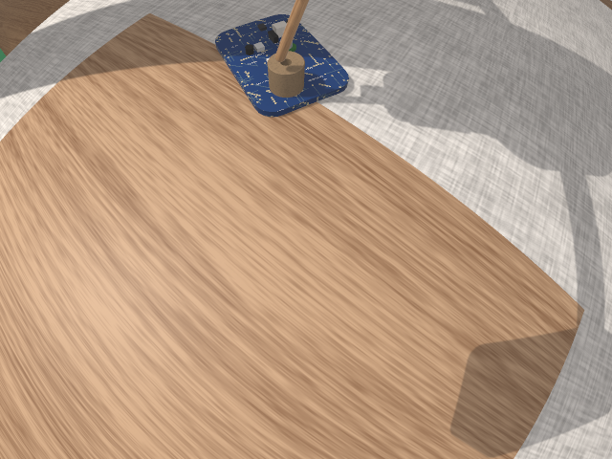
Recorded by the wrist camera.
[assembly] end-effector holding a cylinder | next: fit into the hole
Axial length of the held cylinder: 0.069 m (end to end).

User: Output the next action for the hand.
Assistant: Tilt the cylinder's tail end 16° left, pivoting on its lower end. Move the cylinder 3 mm right and 5 mm to the far side. Then push it straight in.
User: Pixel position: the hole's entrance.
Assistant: [286, 61]
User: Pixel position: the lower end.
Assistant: [279, 60]
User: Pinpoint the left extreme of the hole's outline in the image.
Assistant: [280, 62]
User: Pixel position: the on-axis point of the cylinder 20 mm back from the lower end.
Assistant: [291, 27]
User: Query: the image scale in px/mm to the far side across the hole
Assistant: 1.3
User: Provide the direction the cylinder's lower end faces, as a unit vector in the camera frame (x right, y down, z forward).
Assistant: [-0.33, 0.33, 0.89]
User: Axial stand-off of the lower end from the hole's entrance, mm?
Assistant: 5 mm
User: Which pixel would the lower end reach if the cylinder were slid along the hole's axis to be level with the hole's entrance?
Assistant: [279, 69]
